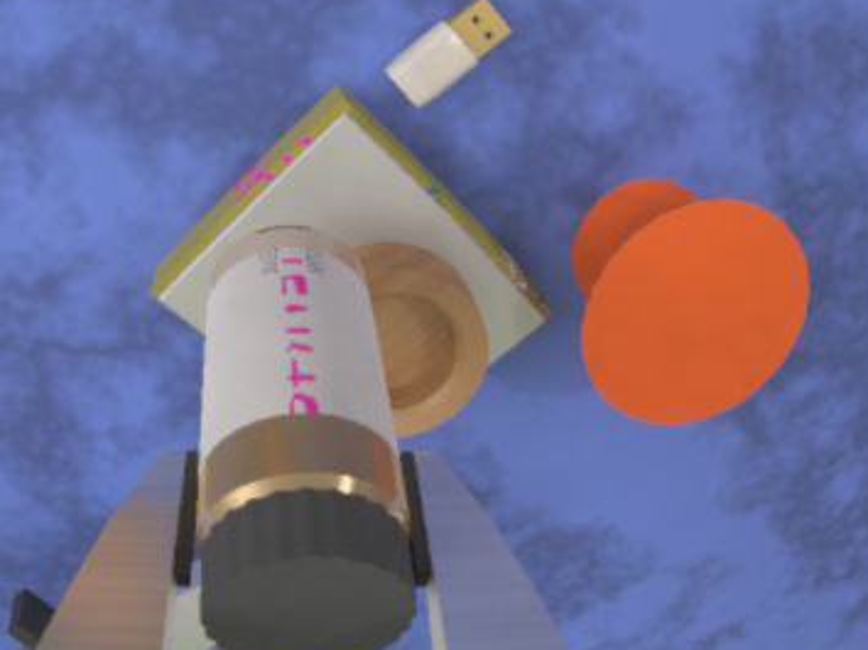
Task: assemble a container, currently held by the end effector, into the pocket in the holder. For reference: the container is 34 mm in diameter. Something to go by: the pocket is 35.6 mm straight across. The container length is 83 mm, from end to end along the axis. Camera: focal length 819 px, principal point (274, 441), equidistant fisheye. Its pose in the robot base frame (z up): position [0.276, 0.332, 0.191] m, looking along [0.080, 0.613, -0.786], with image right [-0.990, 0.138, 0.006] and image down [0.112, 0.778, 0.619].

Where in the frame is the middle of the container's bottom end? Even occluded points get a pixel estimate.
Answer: (287, 286)

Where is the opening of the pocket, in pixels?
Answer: (391, 360)

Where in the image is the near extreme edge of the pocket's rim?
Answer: (384, 300)

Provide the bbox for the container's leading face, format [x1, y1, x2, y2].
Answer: [218, 228, 355, 339]

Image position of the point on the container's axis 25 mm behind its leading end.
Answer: (292, 361)

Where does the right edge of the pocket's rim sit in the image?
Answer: (458, 350)

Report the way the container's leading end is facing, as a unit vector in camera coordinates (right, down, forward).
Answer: [-0.03, -0.73, 0.69]

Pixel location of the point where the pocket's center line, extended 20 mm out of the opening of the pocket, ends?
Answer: (401, 405)

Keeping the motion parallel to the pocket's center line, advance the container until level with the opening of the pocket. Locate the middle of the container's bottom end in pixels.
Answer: (285, 249)

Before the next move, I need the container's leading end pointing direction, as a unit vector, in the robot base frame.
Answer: [0.00, -0.15, -0.99]

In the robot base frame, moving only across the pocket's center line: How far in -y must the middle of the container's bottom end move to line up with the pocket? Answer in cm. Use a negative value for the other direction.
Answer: -3.48

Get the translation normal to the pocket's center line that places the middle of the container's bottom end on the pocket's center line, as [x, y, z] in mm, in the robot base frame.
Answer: [-23.1, 34.8, 0.0]

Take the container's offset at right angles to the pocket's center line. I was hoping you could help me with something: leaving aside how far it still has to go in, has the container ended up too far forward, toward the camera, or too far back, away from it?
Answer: forward

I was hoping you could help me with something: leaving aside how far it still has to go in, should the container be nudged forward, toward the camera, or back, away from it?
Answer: back

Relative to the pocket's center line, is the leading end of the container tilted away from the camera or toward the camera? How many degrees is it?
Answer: toward, 8 degrees

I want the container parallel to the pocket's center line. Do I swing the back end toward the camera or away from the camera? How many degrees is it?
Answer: toward, 8 degrees
